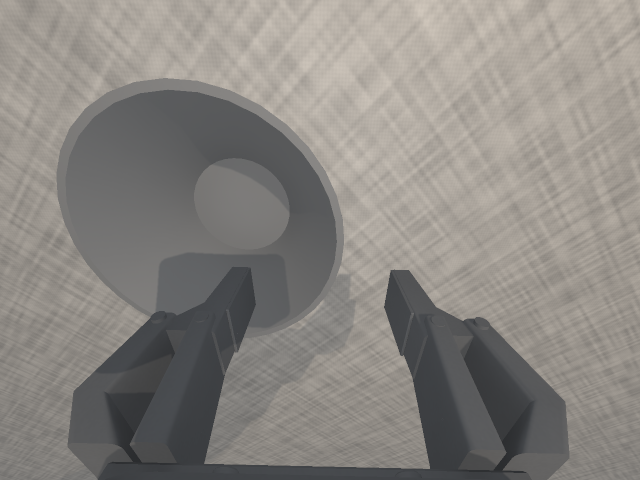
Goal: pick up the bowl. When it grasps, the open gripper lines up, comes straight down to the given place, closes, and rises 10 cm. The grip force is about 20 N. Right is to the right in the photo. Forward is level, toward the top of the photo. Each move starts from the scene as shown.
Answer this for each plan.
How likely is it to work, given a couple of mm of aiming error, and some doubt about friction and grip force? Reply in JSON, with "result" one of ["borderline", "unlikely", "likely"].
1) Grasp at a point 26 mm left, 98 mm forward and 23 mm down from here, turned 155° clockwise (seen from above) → {"result": "unlikely"}
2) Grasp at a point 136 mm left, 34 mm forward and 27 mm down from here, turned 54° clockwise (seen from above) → {"result": "unlikely"}
